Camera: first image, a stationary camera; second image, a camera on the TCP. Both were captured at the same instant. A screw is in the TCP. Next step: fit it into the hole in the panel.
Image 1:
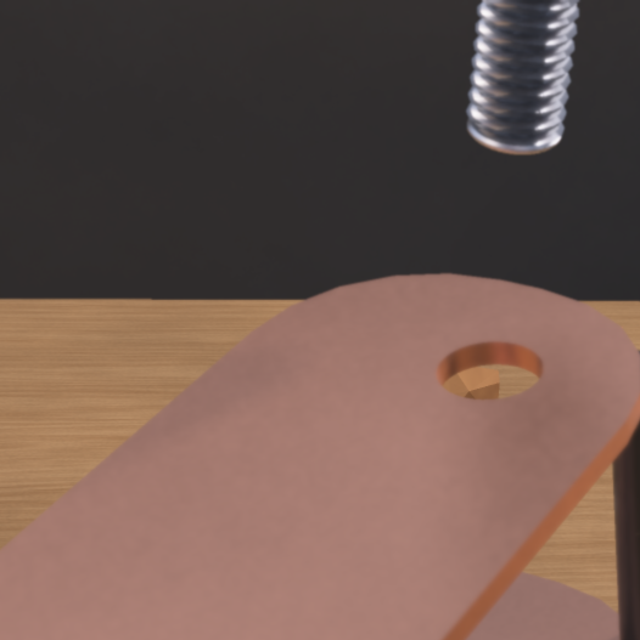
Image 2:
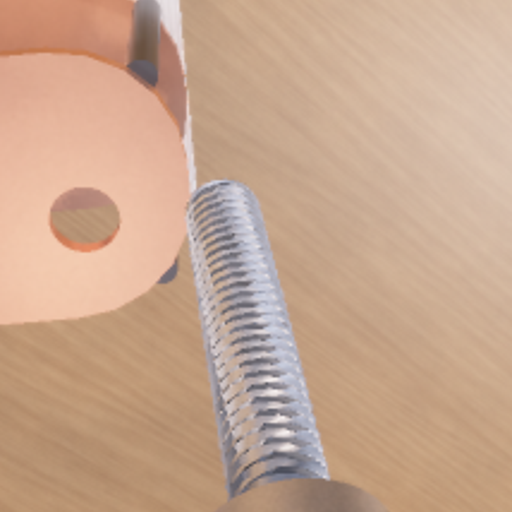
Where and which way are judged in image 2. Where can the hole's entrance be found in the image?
[84, 219]
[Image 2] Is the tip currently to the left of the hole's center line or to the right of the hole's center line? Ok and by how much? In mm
18.8 mm right
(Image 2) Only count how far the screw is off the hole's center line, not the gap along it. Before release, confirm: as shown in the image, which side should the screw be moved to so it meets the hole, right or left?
Left
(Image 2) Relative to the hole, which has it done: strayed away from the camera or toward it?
toward
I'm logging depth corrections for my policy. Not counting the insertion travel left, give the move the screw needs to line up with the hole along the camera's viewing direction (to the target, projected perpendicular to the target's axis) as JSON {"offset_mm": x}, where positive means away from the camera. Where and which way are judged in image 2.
{"offset_mm": 9.8}
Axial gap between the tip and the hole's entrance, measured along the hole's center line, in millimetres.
15.0 mm
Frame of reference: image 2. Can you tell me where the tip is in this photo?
[221, 208]
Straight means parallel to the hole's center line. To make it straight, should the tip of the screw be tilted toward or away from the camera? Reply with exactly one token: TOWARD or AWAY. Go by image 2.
AWAY
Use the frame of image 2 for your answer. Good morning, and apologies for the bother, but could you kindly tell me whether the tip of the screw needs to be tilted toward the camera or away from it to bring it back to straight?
Away
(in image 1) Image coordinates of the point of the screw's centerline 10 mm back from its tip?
[524, 42]
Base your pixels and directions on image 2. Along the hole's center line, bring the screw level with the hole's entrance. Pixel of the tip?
[217, 163]
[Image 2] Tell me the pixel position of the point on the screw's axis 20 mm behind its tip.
[241, 304]
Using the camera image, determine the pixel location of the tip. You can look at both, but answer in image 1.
[513, 133]
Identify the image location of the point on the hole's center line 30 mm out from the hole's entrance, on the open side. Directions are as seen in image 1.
[467, 87]
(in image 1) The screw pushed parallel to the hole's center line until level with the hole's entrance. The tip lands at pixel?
[522, 261]
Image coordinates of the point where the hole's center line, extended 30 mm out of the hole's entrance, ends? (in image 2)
[65, 329]
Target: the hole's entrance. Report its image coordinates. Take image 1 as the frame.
[489, 370]
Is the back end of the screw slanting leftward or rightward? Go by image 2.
It slants rightward.
